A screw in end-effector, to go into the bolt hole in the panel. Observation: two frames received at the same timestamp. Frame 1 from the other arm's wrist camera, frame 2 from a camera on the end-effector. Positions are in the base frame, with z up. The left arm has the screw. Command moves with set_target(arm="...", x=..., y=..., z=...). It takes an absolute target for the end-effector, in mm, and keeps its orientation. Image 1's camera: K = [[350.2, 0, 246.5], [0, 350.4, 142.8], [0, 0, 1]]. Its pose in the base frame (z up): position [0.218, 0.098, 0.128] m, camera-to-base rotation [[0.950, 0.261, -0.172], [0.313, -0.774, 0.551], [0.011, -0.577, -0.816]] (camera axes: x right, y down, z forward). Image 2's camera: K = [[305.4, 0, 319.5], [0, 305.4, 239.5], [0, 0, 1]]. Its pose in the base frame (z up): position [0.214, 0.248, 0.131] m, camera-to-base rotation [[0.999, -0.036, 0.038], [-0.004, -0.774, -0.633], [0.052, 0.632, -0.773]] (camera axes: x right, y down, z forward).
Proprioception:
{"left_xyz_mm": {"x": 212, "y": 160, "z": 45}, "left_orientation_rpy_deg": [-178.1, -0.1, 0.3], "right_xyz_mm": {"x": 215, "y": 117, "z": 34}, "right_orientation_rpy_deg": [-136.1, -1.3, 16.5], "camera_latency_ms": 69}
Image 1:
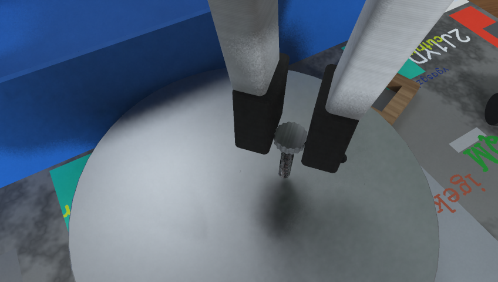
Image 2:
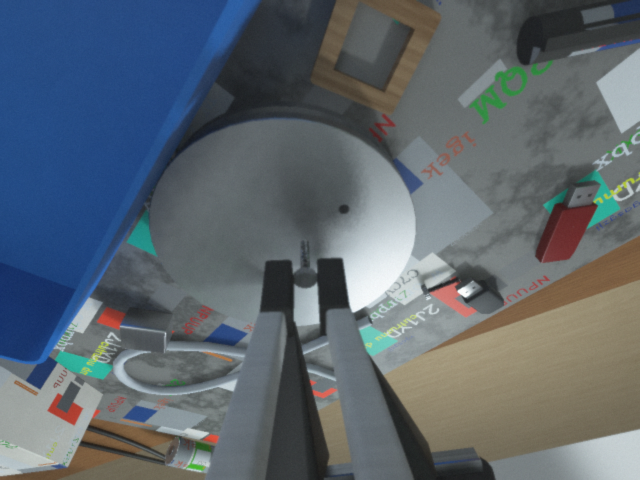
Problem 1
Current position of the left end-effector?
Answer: {"x": 212, "y": 160, "z": 45}
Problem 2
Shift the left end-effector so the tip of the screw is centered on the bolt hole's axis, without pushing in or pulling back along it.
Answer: set_target(arm="left", x=230, y=175, z=45)
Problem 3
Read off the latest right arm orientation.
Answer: [-136.1, -1.3, 16.5]
